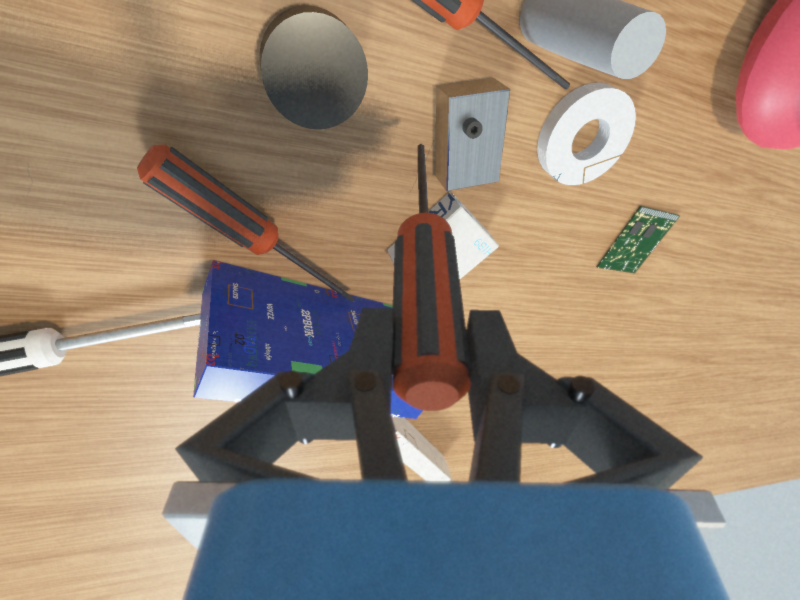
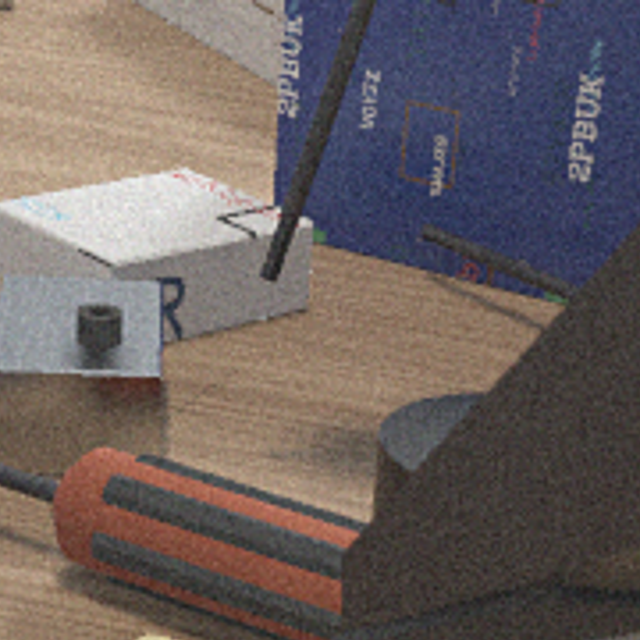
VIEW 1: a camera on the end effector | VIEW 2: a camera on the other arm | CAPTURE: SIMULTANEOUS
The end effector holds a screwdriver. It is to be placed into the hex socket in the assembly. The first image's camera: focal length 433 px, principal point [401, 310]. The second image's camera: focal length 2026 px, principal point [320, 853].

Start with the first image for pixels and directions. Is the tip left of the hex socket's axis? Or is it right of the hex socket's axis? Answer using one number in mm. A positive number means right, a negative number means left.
-27.6
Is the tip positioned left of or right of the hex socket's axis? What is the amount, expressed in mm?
27.6 mm left
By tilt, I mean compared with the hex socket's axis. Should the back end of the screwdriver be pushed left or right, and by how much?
Right, 16°
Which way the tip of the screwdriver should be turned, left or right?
It should be turned to the left.
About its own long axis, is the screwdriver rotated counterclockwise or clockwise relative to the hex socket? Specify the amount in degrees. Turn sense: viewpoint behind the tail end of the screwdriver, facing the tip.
Hard to tell from this view: probably between 20 degrees clockwise and 14 degrees counterclockwise. I'd look again from closer, or from another side.
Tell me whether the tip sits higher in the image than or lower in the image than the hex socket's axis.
lower
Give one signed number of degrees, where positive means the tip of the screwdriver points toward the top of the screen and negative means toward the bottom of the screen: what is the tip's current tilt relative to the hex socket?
2
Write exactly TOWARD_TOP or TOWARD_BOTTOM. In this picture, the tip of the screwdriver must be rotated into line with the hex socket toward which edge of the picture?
TOWARD_BOTTOM
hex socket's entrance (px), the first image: [474, 130]
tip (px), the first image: [420, 147]
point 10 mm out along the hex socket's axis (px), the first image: [483, 138]
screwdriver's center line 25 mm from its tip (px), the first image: [422, 175]
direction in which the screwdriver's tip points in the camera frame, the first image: [0.01, -0.71, 0.70]
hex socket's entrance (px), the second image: [99, 311]
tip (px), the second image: [268, 278]
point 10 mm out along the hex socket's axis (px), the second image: [99, 251]
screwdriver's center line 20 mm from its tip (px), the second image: [309, 161]
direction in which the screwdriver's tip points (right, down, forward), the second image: [-0.34, 0.80, 0.49]
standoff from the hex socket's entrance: 6.6 mm
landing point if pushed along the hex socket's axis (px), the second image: [265, 317]
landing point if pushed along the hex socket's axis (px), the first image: [416, 141]
